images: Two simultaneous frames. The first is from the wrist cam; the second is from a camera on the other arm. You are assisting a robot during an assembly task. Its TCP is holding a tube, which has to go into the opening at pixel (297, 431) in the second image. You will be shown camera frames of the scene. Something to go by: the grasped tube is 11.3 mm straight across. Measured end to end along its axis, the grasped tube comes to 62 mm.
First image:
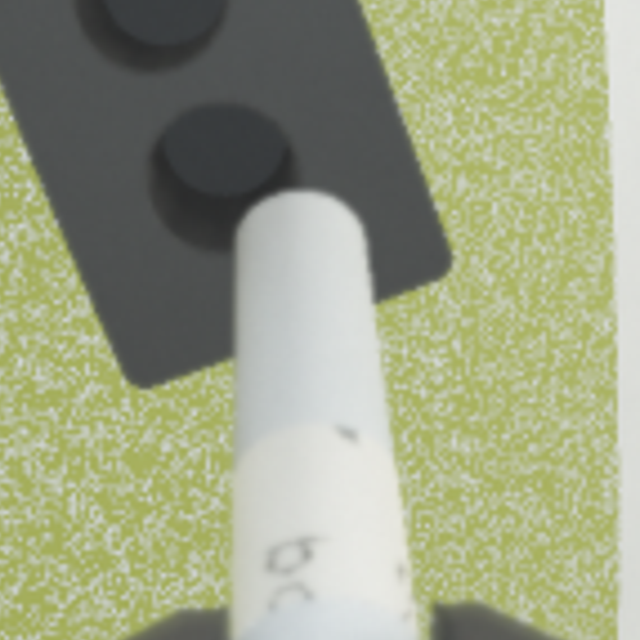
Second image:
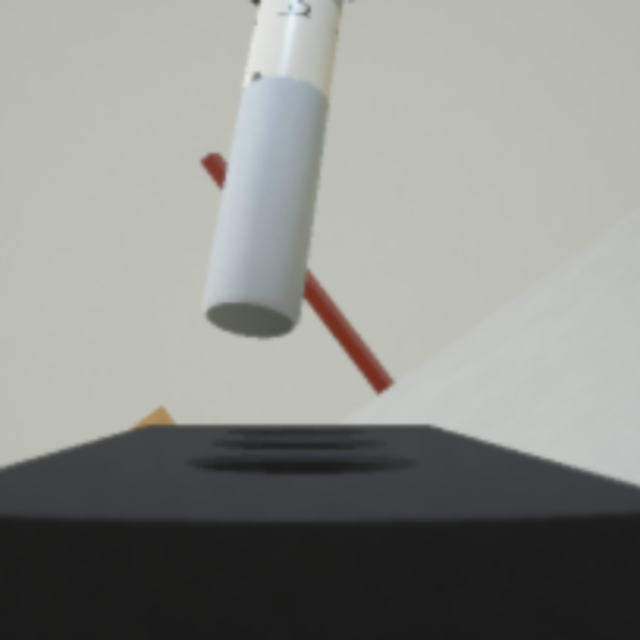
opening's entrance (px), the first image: [221, 180]
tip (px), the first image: [299, 240]
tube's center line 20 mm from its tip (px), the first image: [308, 386]
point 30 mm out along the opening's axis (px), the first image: [217, 257]
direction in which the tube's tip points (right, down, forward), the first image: [-0.05, -0.49, 0.87]
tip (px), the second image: [249, 321]
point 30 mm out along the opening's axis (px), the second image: [297, 158]
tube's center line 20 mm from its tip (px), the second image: [273, 172]
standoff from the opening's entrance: 12 mm
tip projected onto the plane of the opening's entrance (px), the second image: [249, 429]
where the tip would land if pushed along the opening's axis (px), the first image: [293, 210]
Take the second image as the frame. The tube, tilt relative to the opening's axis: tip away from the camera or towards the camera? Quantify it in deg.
18° towards
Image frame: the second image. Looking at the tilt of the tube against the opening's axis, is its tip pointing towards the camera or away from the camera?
towards
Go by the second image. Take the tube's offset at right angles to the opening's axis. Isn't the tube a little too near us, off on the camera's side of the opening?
No
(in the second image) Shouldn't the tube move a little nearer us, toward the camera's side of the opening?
Yes
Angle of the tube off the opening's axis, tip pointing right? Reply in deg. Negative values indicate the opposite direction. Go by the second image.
-8
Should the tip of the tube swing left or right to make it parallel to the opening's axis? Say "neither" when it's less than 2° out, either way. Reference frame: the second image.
right
